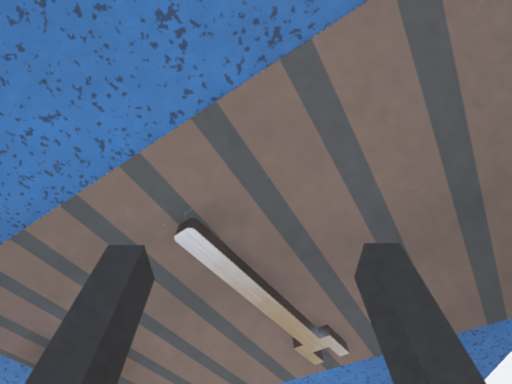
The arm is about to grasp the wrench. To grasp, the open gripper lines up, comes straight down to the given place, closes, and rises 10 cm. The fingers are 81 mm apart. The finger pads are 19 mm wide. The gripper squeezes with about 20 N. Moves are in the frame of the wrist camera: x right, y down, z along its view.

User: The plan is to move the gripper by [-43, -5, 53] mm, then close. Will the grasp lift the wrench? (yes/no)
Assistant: no

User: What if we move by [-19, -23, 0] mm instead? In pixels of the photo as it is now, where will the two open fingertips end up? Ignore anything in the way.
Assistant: [102, 202] and [309, 200]
